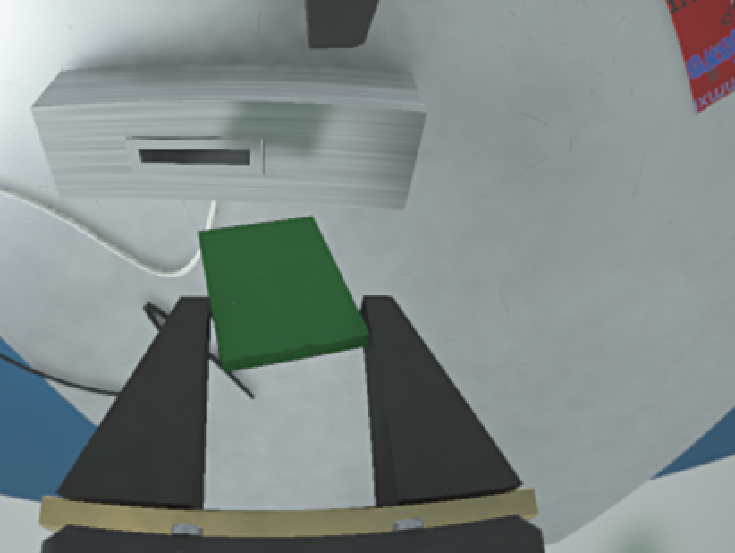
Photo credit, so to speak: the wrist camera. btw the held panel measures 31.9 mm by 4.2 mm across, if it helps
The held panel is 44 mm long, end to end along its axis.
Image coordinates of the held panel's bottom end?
[256, 228]
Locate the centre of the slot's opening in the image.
[193, 156]
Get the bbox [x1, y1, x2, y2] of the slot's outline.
[138, 148, 250, 165]
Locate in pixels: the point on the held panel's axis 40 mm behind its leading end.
[293, 340]
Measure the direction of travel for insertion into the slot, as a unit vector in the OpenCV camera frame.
[0.07, -0.75, 0.65]
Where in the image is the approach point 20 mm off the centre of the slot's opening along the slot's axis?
[180, 200]
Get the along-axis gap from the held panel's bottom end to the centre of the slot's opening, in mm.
19.7 mm
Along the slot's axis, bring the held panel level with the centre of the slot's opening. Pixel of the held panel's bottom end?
[261, 183]
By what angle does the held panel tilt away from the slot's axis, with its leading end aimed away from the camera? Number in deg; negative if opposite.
10
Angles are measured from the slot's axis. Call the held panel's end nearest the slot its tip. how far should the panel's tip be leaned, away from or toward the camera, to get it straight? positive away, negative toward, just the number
-10°
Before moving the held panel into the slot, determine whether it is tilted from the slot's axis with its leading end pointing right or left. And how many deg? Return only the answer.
Left, 14 deg
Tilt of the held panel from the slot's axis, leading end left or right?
Left
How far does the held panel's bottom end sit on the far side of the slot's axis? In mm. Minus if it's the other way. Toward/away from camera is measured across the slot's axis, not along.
5.0
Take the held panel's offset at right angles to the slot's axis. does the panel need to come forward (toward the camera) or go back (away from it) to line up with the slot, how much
forward, 5.0 mm
